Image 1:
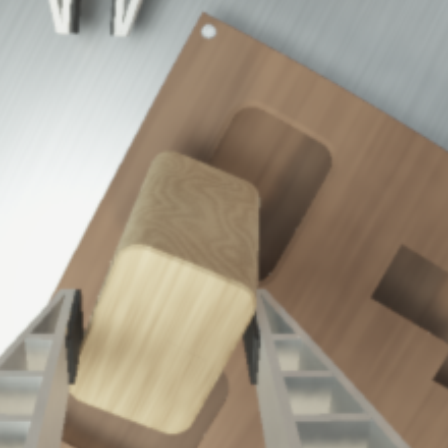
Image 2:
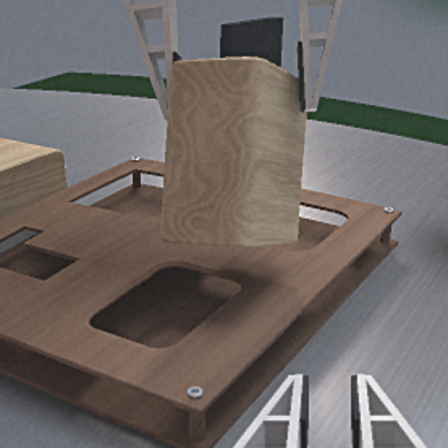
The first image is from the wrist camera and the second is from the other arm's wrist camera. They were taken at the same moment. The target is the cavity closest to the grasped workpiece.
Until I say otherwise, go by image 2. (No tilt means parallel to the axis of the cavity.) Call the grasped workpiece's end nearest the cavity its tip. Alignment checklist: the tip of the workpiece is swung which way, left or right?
left
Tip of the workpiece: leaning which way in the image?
Left
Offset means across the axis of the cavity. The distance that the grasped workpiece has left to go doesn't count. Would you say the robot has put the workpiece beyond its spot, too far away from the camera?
Yes
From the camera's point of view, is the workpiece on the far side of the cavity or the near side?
The far side
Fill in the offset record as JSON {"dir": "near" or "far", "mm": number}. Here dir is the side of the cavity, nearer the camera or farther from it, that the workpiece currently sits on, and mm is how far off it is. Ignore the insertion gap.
{"dir": "far", "mm": 9.9}
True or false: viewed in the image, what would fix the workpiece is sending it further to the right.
False
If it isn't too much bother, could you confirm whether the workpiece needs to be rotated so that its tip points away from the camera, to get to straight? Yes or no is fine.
Yes
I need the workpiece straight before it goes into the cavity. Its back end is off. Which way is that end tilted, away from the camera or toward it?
Away from the camera.
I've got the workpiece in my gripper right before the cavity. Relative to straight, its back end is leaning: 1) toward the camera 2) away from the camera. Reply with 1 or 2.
2
